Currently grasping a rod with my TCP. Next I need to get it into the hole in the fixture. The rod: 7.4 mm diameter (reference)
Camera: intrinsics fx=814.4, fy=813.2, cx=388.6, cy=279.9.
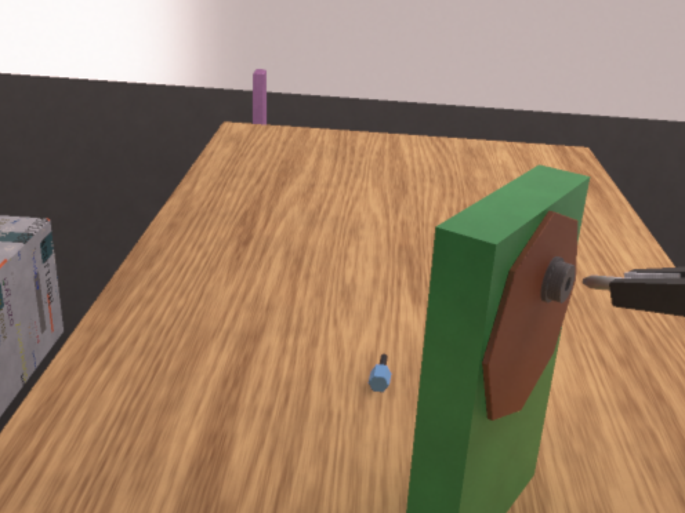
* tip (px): [583, 281]
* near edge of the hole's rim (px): [566, 283]
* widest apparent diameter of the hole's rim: 15 px
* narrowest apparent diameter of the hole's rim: 4 px
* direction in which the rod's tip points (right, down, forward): [-0.85, -0.09, 0.52]
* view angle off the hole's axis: 75.3 deg
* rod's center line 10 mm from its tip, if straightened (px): [601, 286]
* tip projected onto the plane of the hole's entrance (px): [569, 277]
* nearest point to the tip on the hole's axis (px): [581, 288]
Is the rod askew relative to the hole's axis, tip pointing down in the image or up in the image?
down
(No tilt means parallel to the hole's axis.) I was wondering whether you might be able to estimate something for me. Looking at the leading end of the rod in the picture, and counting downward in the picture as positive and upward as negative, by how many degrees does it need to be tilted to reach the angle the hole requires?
-11.1°
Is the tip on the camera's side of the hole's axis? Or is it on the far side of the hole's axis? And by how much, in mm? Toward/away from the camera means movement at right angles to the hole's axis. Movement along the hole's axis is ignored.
Hard to tell from this view: somewhere between 7.0 mm to the camera's side and 5.0 mm to the far side. A closer look or another angle would help.
